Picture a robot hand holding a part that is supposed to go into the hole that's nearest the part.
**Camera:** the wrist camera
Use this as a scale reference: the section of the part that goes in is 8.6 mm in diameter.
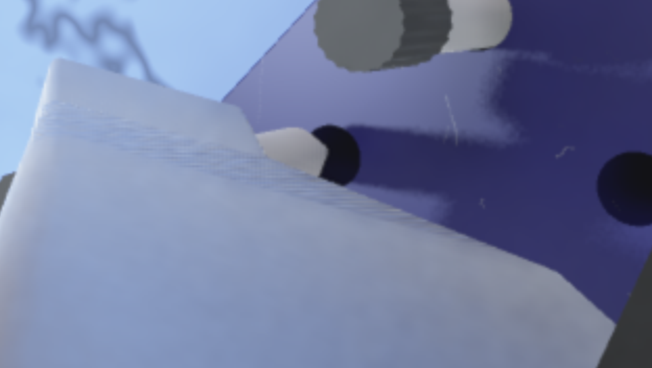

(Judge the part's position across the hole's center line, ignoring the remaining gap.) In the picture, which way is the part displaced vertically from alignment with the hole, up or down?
Up
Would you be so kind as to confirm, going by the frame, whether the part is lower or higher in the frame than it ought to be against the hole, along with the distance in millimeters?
Higher, 1.1 mm
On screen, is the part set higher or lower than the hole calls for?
higher
